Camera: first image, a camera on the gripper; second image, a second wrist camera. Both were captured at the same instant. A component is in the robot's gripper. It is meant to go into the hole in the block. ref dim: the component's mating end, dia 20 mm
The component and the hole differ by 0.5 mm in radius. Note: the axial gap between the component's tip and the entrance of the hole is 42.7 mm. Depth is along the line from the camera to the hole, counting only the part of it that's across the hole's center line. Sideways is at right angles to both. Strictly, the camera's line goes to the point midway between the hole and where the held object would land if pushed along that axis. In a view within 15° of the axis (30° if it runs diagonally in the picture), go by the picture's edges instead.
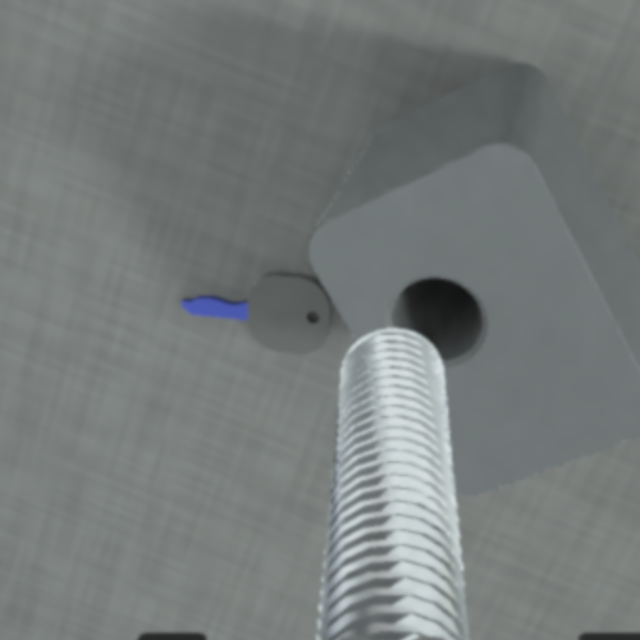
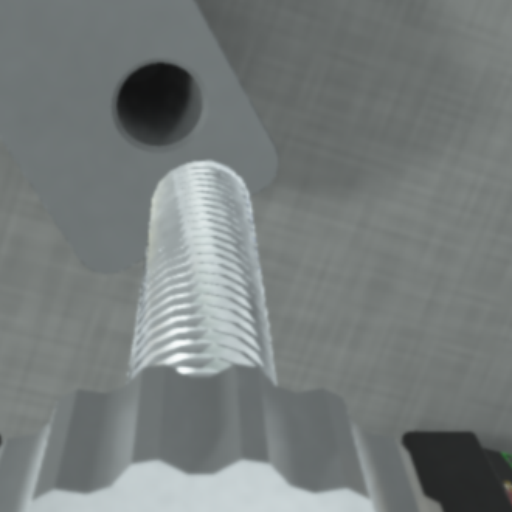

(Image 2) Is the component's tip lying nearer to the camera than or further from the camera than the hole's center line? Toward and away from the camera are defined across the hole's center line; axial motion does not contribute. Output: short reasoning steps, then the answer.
Image 2: tip at [201, 205], hole at [160, 106]
Image 1: tip at [392, 371], hole at [436, 322]
Let g be the gap along the axis, d the offset away from image 2's camera, and s the offset to the right in image 2
s ≈ -1.0 mm
In image 2 it looks 21.4 mm out along the axis: 0.27 g + 0.96 d + 0.01 s = 21.4
In image 1 it looks 11.3 mm out along the axis: 0.45 g - 0.71 d + 0.54 s = 11.3
Solving: g = 42.6 mm, d = 10.3 mm
Final answer: further
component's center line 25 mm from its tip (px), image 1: [392, 440]
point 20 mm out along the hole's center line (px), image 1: [424, 362]
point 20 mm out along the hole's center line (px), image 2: [171, 128]
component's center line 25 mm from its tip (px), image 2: [201, 257]
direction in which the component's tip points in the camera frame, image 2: [0.00, -0.24, 0.97]
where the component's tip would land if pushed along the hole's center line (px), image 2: [173, 144]
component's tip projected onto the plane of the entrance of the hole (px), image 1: [423, 282]
